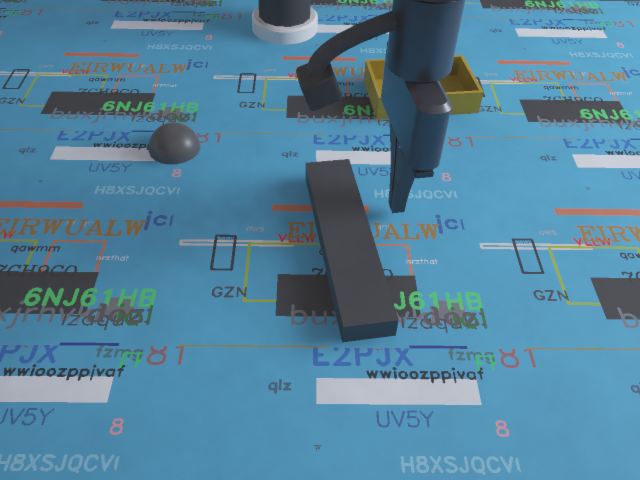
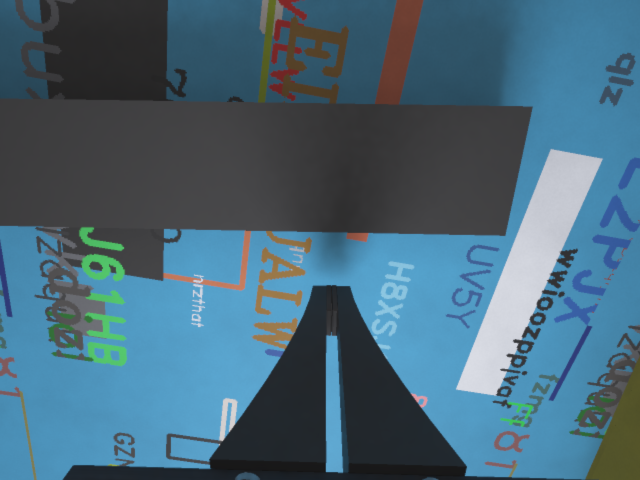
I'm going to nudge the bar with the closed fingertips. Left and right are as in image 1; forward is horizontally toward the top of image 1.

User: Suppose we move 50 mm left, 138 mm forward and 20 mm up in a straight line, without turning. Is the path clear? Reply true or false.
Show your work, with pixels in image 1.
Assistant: Path of the gripper's tip: (396, 207) to (341, 106)
Height above the table: 9 mm to 28 mm
Nothing is in the way.
Answer: true
